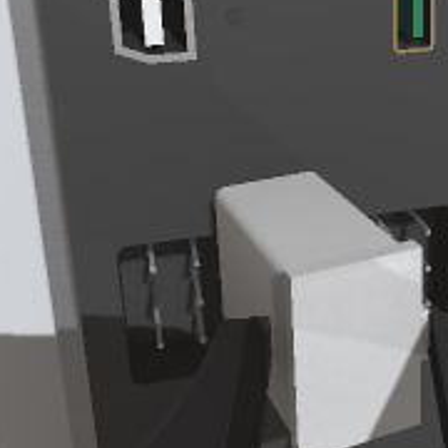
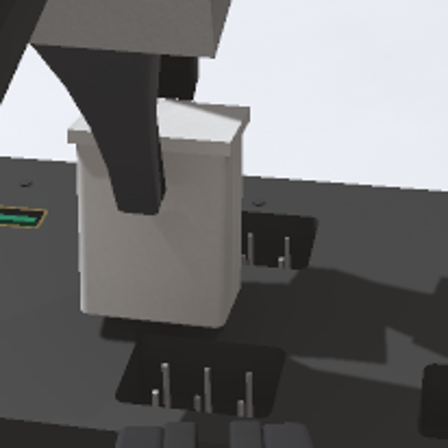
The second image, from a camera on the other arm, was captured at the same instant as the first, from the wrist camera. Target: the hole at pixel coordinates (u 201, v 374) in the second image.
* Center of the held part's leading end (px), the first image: [270, 250]
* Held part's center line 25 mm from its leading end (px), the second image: [161, 138]
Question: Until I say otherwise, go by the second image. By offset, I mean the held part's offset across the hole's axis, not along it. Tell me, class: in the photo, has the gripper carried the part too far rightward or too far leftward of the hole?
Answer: It has carried it too far leftward.
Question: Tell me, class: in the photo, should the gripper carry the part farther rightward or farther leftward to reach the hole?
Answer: It should carry it farther rightward.
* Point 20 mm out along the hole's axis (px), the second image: [196, 254]
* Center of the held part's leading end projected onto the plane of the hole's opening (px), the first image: [267, 242]
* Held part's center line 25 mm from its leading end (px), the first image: [348, 342]
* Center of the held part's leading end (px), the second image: [162, 299]
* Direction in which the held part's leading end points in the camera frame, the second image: [-0.01, 0.94, 0.33]
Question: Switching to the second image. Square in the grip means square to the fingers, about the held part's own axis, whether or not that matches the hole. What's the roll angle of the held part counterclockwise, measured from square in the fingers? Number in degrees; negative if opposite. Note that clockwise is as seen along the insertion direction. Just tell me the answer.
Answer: 0
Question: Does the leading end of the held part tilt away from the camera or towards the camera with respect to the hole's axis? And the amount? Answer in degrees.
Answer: Towards, 9°
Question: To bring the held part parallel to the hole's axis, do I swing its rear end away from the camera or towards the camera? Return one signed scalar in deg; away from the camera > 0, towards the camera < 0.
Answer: -9
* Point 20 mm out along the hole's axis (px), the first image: [192, 396]
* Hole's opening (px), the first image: [179, 311]
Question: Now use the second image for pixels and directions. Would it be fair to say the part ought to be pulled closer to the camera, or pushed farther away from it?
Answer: pulled
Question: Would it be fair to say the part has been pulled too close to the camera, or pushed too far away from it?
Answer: pushed
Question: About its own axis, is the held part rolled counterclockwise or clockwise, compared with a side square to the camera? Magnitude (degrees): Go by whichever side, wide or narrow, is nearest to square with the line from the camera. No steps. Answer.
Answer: Clockwise, 14°
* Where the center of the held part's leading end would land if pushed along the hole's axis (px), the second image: [163, 312]
